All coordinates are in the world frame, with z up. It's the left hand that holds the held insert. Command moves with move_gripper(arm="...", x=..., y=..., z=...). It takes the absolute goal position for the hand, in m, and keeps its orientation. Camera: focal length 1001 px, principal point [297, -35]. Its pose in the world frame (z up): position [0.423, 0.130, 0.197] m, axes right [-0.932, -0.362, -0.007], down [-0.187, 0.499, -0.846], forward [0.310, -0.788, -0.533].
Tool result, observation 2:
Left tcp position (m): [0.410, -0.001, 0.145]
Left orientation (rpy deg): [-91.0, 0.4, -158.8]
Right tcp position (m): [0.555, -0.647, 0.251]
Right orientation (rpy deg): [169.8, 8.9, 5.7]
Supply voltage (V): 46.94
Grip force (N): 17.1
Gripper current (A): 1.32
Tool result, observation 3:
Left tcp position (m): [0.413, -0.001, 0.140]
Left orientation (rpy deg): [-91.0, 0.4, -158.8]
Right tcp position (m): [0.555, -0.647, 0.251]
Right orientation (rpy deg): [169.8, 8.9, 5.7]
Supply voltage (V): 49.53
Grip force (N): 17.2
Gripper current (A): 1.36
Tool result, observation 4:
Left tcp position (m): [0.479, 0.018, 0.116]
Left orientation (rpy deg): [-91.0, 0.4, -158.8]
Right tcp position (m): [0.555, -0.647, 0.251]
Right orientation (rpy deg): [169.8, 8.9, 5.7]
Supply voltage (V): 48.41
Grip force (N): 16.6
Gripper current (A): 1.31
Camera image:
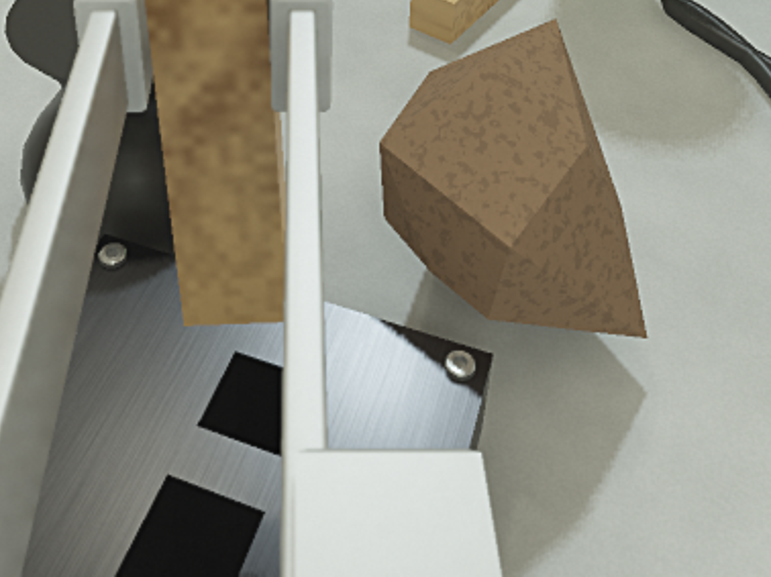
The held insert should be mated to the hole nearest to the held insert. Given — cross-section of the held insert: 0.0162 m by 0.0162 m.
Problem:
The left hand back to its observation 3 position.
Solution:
move_gripper(arm="left", x=0.413, y=-0.001, z=0.140)
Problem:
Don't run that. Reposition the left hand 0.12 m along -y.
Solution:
move_gripper(arm="left", x=0.479, y=-0.102, z=0.116)
